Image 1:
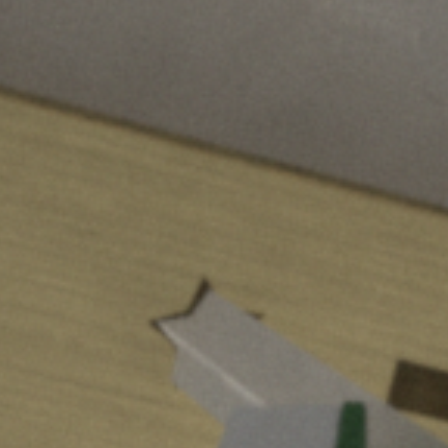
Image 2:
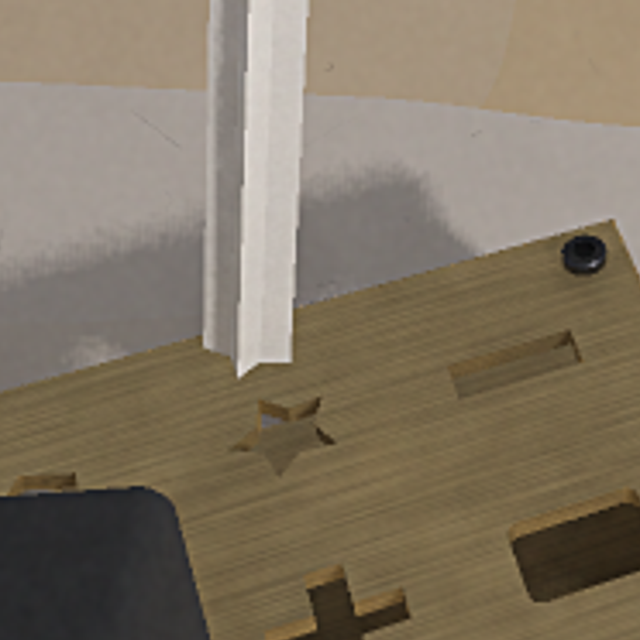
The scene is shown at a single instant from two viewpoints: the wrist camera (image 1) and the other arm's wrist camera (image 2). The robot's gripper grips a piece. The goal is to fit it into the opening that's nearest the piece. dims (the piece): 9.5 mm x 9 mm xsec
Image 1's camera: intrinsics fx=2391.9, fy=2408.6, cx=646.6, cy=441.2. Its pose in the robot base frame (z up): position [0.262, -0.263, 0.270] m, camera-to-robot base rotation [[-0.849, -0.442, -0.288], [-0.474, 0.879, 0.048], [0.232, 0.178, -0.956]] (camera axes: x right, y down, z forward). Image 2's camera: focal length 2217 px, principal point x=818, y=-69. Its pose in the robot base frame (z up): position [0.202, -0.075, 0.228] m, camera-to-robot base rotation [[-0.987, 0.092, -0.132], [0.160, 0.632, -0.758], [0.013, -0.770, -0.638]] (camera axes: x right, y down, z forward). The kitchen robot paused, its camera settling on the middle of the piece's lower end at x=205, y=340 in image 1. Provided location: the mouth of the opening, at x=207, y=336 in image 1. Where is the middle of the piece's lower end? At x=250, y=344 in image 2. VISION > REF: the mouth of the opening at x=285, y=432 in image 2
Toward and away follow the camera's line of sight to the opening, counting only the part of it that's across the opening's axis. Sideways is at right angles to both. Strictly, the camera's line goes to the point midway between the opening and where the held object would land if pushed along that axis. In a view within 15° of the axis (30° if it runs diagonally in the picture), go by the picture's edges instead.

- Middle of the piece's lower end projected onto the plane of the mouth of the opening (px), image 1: x=197, y=321
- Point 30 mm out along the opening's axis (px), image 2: x=244, y=254
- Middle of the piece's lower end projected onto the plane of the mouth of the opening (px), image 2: x=270, y=428
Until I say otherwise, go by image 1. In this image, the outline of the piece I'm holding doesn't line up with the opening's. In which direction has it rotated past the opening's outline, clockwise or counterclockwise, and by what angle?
Clockwise, 9°.
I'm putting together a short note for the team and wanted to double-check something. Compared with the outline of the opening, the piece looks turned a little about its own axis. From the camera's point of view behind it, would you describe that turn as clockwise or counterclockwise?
Clockwise
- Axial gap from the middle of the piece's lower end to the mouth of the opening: 15 mm
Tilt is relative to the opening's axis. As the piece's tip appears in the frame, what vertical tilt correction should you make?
Tip tilted down
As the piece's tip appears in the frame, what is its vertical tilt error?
Tip tilted up
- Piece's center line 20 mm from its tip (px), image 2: x=255, y=211
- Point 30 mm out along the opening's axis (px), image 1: x=226, y=381
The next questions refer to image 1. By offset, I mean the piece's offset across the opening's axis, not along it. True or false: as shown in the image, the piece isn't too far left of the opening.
False
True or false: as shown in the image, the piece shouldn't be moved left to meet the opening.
True
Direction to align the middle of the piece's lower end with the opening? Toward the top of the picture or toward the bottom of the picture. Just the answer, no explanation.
Down
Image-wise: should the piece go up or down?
Down
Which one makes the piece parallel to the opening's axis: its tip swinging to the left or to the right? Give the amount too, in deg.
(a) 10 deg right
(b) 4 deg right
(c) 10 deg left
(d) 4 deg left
a
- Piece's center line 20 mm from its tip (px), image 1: x=256, y=378
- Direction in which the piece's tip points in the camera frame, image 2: [-0.17, 0.80, 0.57]
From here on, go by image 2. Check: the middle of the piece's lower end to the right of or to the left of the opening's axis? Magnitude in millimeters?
1 mm left
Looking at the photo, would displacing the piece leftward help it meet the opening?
No
